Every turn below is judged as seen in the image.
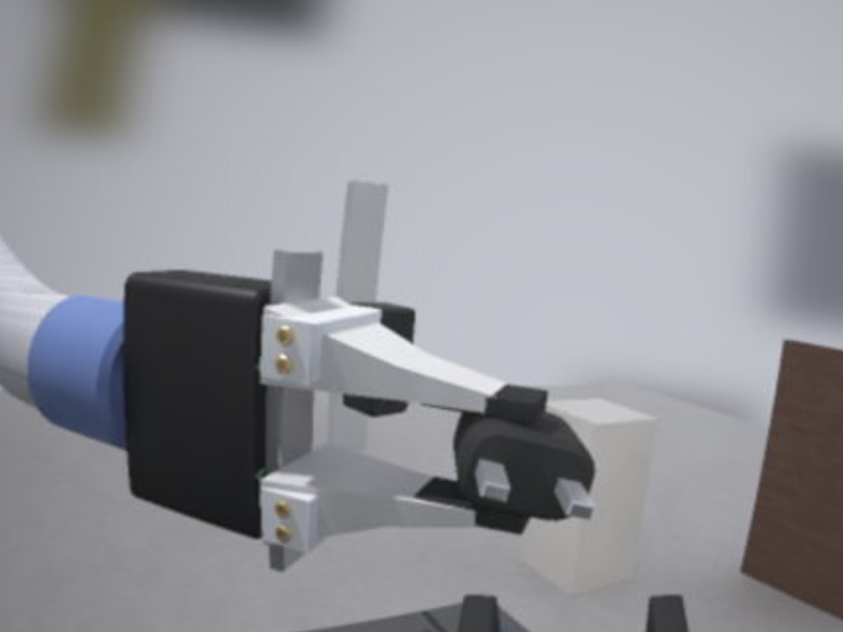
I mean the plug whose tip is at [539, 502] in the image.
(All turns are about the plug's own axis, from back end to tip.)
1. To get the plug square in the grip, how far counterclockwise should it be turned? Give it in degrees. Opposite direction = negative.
11

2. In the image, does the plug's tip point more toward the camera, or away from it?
toward
